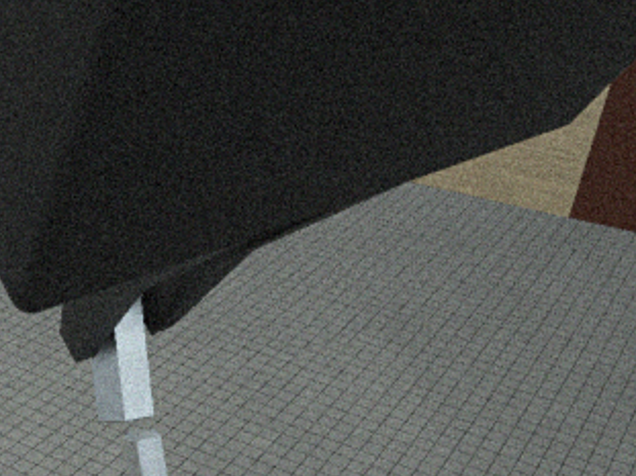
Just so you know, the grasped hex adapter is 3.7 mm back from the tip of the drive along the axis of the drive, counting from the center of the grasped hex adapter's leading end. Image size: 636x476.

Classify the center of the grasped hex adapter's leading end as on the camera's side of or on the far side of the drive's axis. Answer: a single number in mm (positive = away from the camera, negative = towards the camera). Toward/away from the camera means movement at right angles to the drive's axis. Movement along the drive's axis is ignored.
-1.1
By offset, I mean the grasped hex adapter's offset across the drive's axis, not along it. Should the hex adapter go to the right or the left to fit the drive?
It should go to the right.
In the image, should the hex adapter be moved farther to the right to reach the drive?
Yes
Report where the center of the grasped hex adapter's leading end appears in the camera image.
(126, 417)
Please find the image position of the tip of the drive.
(141, 431)
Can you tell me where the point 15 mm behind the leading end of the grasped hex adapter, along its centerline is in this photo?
(118, 346)
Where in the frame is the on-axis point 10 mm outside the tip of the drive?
(133, 385)
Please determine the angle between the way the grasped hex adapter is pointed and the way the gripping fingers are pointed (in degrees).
61.4°
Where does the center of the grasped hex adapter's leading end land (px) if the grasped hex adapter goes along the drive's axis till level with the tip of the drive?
(129, 433)
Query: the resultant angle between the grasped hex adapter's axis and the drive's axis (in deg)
3.5°
